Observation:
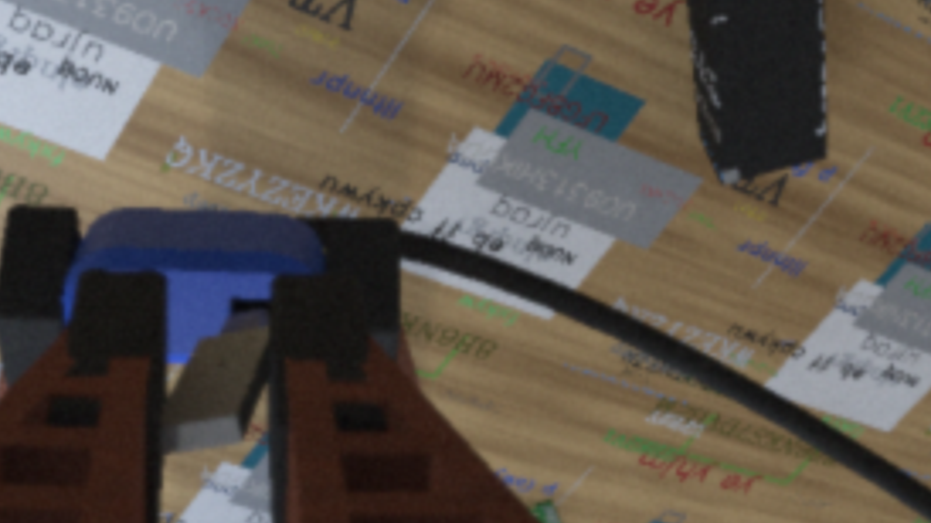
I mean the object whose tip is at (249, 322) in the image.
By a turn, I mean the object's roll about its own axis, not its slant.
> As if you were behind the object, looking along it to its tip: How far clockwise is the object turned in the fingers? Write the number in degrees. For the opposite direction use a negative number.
-14.8
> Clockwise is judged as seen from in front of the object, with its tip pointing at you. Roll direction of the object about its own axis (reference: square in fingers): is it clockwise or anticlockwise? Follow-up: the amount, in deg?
Clockwise, 14.8°
